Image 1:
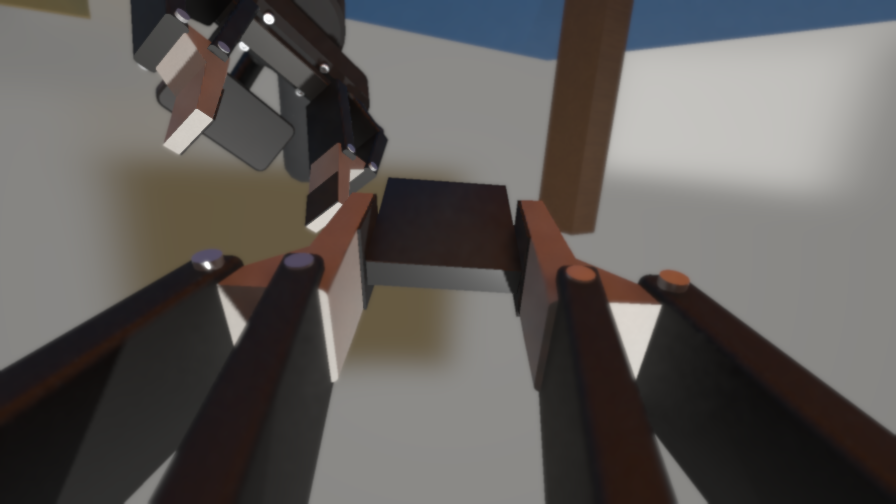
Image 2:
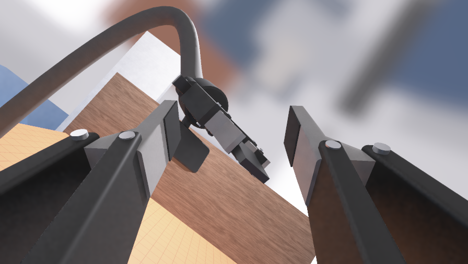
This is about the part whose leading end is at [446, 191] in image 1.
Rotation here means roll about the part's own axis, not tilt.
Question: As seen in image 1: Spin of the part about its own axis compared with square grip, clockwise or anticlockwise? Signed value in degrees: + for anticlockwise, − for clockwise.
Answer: -2.4
